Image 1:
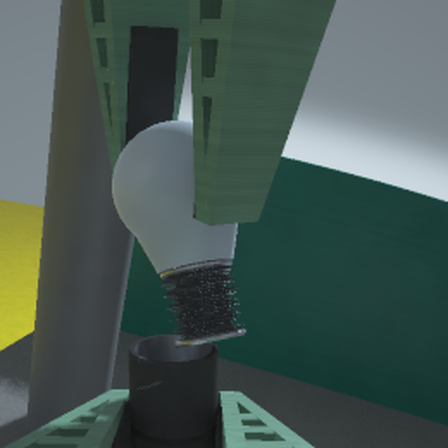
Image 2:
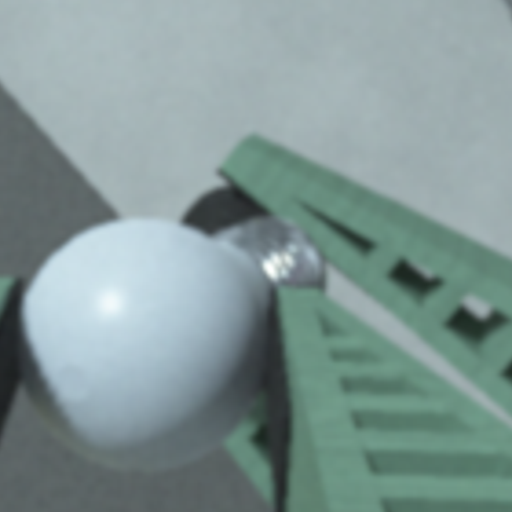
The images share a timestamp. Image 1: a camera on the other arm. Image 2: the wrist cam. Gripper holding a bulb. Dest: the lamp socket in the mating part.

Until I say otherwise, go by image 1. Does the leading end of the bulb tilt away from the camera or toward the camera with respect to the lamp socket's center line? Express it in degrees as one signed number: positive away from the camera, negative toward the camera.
-19

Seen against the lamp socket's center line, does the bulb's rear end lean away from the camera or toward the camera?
away

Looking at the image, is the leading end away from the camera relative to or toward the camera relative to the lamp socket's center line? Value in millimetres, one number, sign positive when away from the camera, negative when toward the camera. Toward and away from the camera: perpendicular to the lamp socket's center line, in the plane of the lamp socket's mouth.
-3.0

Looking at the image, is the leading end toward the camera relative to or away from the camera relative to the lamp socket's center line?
toward
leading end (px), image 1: [210, 341]
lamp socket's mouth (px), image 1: [173, 347]
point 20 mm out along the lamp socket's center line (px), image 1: [173, 243]
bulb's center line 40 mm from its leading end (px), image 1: [167, 133]
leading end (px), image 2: [275, 273]
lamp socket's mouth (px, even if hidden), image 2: [221, 296]
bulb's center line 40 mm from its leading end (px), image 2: [83, 377]
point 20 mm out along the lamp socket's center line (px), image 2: [201, 354]
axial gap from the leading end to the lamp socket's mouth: 2.5 mm
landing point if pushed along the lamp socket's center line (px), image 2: [276, 267]
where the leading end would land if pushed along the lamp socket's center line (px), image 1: [210, 353]
